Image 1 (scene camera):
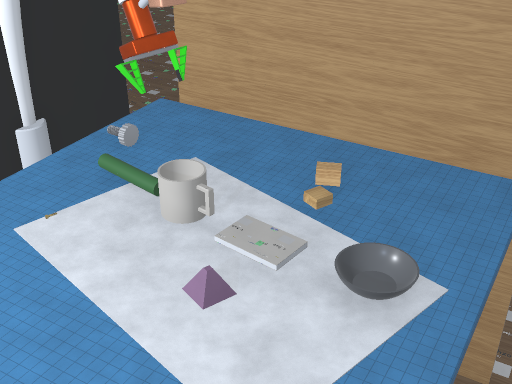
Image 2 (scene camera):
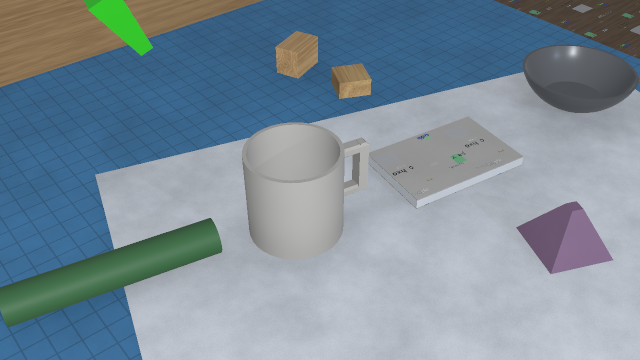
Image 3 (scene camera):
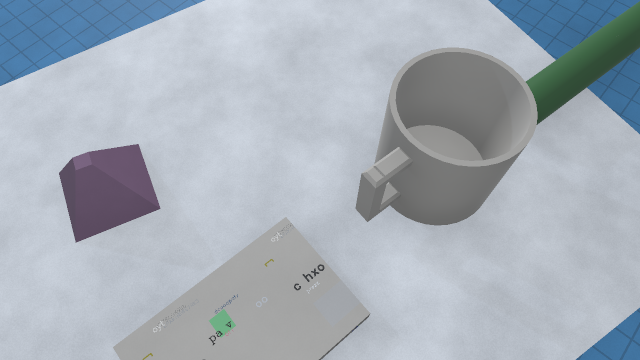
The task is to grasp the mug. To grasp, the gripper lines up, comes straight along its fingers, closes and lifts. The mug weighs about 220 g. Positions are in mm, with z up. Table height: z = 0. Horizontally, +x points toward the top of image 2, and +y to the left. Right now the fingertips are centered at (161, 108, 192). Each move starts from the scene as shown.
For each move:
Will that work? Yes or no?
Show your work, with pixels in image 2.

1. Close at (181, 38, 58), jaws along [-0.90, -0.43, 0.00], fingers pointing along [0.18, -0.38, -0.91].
Open fingertips: (231, 134) and (264, 184)
Their height above the table: 58 mm
Way in: a finger hits the mug at (246, 166).
Answer: No

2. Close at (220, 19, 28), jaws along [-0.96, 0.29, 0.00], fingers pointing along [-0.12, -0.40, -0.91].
Open fingertips: (257, 184) and (287, 135)
Their height above the table: 28 mm
Way in: a finger hits the mug at (253, 176).
Answer: No

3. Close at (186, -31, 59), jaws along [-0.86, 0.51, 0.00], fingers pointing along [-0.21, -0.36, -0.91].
Open fingertips: (302, 178) and (348, 131)
Their height above the table: 59 mm
Way in: clear.
The fingers overlap it by 27 mm from their tips.
Width at the pads: 5 mm
Once gripped, the pads press on it about 5° from head-on.
Weight: about 220 g
Center of mass: (301, 194)
The pads can hold that.
Answer: Yes

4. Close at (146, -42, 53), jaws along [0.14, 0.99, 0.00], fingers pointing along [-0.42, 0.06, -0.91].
Open fingertips: (294, 184) and (389, 192)
Their height above the table: 53 mm
Way in: clear.
The fingers overlap it by 34 mm from their tips.
Width at the pads: 5 mm
Once gripped, the pads press on it about 5° from head-on.
Weight: about 220 g
Center of mass: (301, 194)
The pads can hold that.
Answer: Yes

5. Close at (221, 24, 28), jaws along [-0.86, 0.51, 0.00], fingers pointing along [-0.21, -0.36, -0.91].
Open fingertips: (243, 181) and (291, 137)
Their height above the table: 28 mm
Way in: clear.
Between the pads: nothing. They close 10 mm to the side of it.
Answer: No

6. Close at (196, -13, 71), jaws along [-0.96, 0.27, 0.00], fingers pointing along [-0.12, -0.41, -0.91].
Open fingertips: (292, 162) and (318, 111)
Their height above the table: 71 mm
Way in: clear.
The fingers overlap it by 15 mm from their tips.
Width at the pads: 4 mm
Once gripped, the pads press on it head-on.
Weight: about 220 g
Center of mass: (301, 194)
The pads can hold that.
Answer: Yes

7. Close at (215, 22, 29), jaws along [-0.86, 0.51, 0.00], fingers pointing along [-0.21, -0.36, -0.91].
Open fingertips: (245, 185) and (292, 140)
Their height above the table: 29 mm
Way in: clear.
Between the pads: nothing. They close 5 mm to the side of it.
Answer: No
